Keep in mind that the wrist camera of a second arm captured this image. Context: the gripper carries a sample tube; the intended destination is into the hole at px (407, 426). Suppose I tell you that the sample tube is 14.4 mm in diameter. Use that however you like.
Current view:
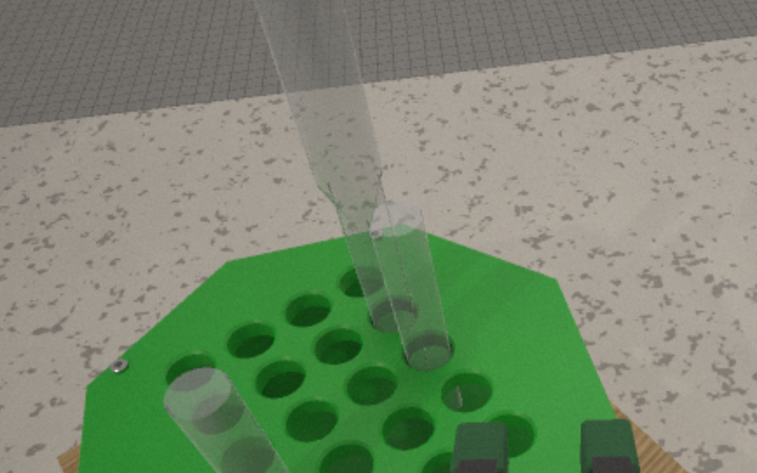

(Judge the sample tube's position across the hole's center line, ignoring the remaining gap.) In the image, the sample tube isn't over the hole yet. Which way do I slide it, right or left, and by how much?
Left, 4.6 mm
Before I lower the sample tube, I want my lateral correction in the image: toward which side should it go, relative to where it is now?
The left.
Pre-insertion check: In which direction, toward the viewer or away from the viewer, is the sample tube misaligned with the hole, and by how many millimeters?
Away from the viewer, 7.6 mm
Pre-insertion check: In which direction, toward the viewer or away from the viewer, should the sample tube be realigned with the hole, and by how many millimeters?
Toward the viewer, 7.6 mm
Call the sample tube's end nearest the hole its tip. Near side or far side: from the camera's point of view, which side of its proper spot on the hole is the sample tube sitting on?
Far side
